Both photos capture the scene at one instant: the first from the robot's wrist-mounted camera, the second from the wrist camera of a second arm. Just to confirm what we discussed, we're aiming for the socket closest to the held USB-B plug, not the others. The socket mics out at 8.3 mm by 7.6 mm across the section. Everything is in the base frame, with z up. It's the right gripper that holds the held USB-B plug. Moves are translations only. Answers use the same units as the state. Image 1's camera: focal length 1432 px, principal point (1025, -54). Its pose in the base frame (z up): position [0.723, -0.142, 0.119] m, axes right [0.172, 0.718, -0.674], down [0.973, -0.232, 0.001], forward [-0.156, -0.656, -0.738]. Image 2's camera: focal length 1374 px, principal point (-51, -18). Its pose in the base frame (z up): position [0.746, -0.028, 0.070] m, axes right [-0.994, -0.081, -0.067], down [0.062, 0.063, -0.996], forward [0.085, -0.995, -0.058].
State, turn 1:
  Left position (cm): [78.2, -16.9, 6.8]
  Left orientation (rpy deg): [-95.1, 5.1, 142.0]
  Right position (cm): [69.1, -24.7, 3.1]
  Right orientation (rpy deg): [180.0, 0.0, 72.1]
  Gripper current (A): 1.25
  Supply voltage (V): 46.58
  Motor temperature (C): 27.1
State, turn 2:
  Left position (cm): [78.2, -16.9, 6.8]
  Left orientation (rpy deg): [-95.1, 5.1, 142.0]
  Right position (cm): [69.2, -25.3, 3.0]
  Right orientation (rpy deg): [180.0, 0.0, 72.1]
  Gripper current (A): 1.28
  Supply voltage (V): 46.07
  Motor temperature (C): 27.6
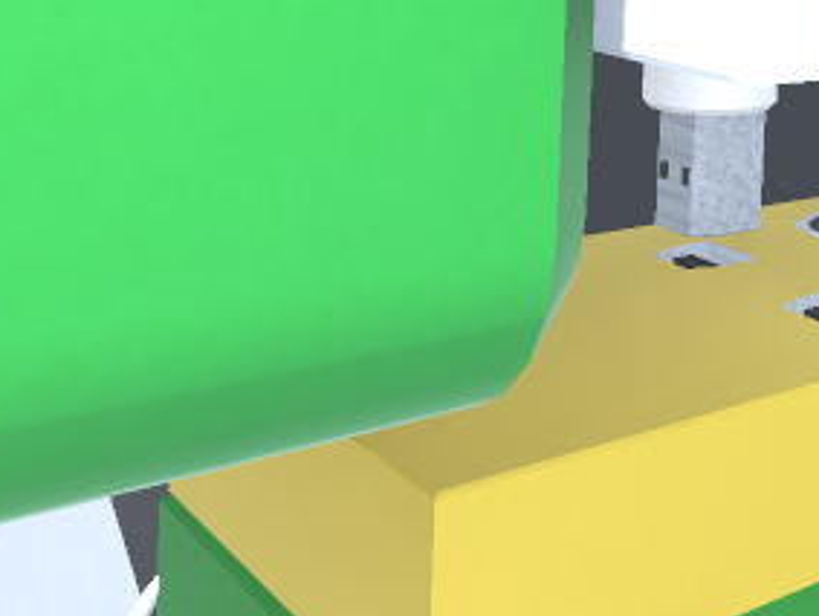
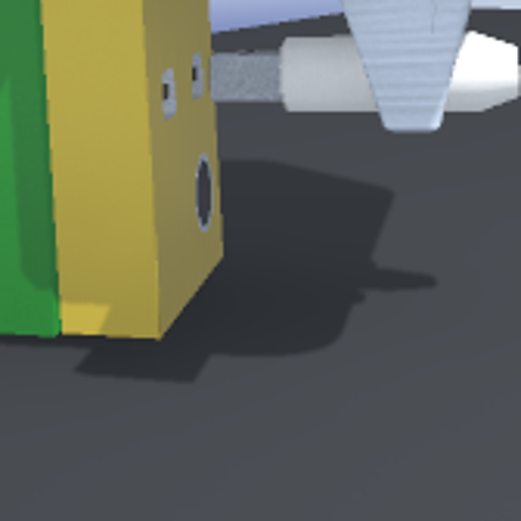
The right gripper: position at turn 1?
[69.1, -24.7, 3.1]
